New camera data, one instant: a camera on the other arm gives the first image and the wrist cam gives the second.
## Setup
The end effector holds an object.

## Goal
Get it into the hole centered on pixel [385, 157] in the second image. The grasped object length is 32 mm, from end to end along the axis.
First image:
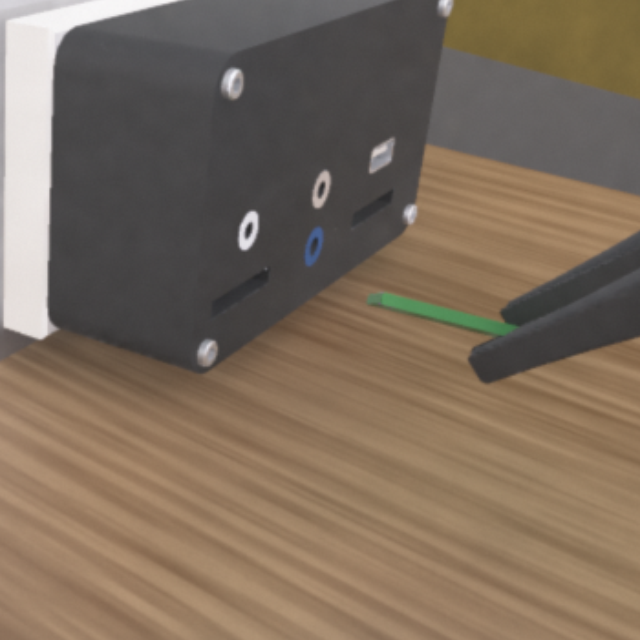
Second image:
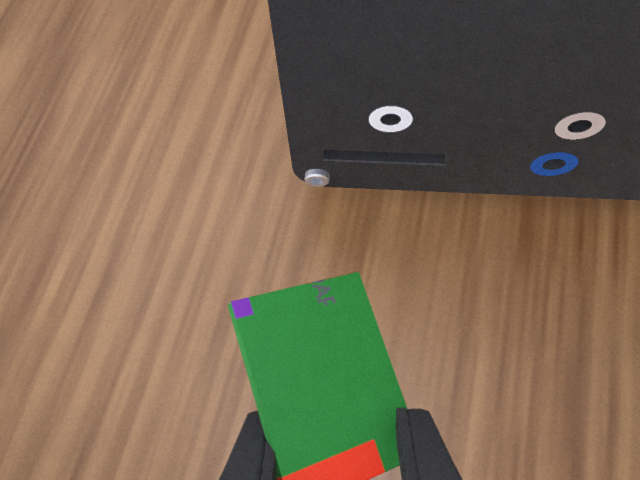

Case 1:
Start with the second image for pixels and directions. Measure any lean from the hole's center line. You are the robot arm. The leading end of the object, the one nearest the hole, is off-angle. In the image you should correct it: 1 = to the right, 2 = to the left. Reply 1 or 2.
1
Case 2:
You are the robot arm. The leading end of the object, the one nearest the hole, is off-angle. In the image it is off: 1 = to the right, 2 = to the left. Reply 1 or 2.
2
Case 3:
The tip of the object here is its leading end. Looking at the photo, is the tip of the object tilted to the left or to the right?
To the left.
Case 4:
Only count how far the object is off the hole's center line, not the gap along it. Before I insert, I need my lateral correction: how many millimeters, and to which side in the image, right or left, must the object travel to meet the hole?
15 mm, right
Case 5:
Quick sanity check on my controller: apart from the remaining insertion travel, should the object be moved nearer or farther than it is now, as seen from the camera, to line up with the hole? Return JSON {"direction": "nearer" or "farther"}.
{"direction": "farther"}
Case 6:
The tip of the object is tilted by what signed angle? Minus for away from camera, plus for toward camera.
+9°
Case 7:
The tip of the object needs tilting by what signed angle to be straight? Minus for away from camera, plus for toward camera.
-9°
